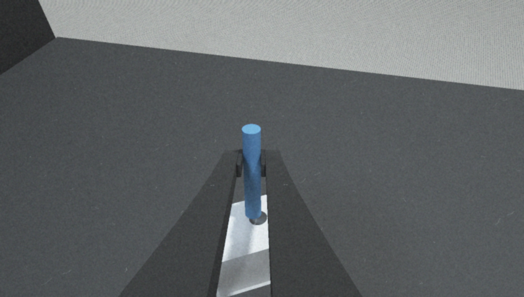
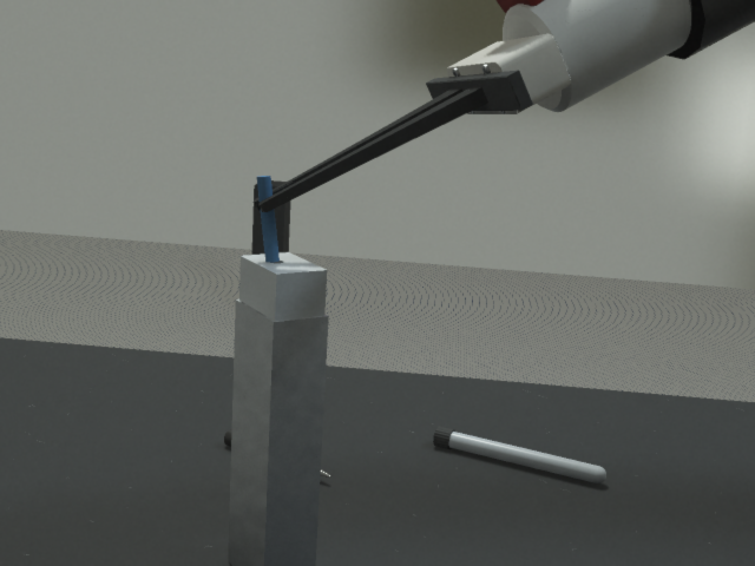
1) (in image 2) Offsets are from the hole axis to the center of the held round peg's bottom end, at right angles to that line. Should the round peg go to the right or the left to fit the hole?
It should go to the right.
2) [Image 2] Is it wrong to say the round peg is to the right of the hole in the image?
Yes
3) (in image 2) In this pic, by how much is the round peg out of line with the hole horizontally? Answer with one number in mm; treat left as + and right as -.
+1.4 mm
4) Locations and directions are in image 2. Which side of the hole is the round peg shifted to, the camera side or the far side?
The camera side, 2.1 mm.
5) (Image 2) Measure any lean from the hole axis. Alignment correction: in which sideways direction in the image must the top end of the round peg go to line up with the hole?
Right
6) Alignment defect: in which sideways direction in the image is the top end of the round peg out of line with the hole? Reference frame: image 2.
Left
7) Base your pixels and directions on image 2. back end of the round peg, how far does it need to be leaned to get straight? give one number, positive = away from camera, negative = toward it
-4°
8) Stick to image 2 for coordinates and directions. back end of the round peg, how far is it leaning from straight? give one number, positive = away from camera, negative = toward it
+4°
